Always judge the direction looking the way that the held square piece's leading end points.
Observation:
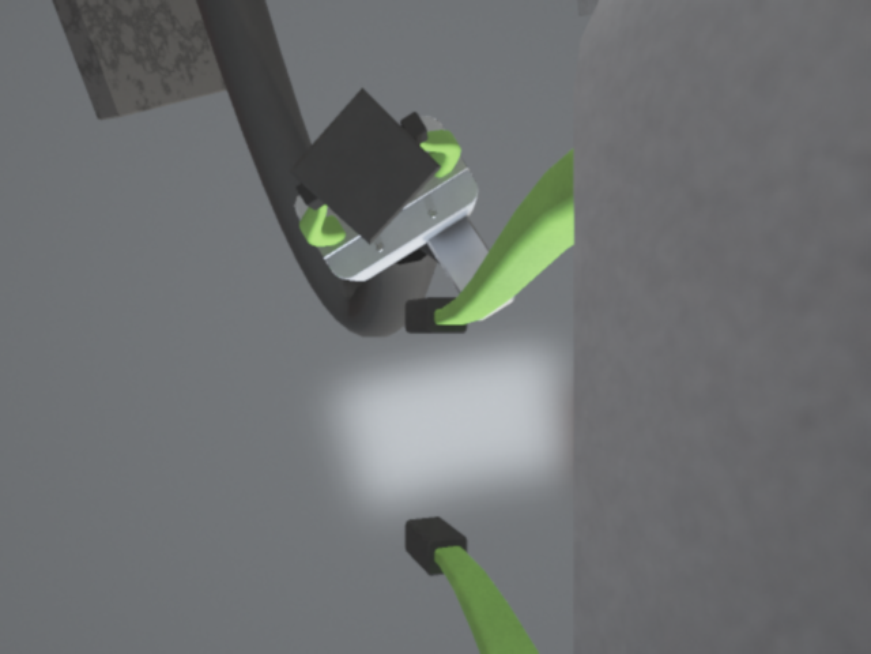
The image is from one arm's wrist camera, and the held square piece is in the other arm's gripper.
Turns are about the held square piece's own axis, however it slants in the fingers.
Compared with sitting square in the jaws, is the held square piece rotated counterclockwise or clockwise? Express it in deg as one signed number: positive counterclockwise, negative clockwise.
-15
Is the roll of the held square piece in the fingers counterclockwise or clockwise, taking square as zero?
clockwise
